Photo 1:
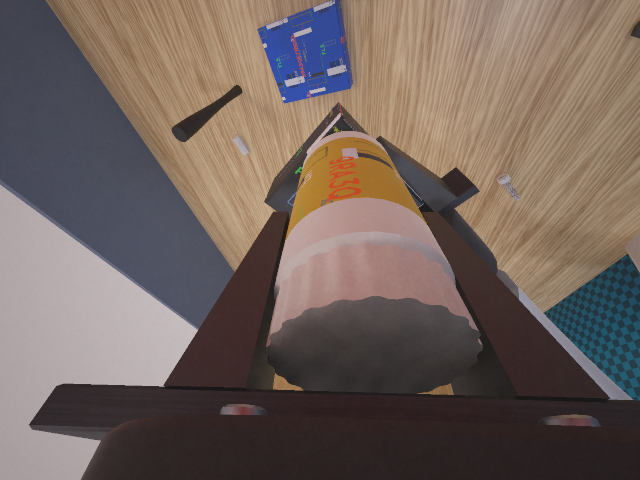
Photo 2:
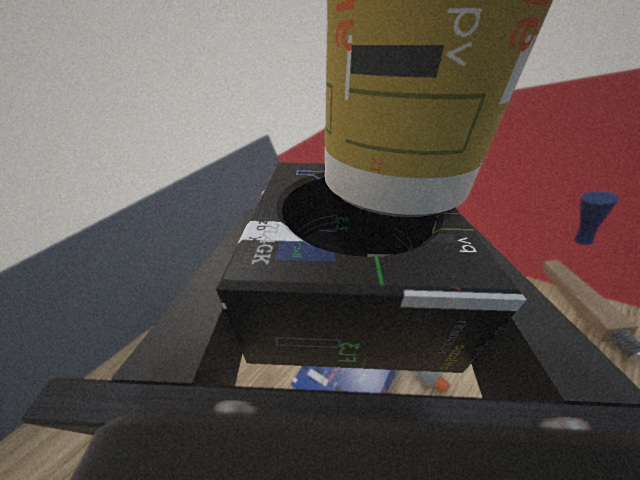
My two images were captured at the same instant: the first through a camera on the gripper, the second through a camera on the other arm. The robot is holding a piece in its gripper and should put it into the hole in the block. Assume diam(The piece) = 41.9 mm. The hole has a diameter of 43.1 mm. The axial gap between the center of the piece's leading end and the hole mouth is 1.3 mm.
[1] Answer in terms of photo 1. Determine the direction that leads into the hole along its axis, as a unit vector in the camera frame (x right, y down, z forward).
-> [0.03, -0.62, 0.78]
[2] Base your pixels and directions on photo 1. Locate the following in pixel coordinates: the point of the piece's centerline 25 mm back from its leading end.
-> (349, 202)
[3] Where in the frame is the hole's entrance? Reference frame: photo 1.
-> (343, 202)
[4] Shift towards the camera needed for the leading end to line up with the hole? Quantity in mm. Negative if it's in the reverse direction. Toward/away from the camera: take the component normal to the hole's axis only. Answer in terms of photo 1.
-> -14.7
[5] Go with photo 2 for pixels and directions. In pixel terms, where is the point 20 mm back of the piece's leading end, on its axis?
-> (406, 112)
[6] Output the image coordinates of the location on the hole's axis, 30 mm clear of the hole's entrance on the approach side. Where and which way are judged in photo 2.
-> (371, 74)
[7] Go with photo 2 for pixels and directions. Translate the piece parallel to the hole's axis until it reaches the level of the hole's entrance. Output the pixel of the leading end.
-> (390, 187)
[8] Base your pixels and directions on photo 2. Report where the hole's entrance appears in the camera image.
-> (357, 202)
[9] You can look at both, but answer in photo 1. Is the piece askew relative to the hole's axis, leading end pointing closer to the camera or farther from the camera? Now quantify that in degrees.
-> 0 degrees
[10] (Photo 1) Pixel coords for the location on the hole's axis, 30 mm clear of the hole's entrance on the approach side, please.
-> (346, 237)
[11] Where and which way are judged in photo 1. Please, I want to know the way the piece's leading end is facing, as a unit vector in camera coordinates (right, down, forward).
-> [0.03, -0.62, 0.78]
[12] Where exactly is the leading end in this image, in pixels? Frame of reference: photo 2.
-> (391, 183)
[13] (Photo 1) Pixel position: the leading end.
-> (345, 176)
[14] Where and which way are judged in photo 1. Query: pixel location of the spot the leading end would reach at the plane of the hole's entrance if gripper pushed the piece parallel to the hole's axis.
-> (345, 175)
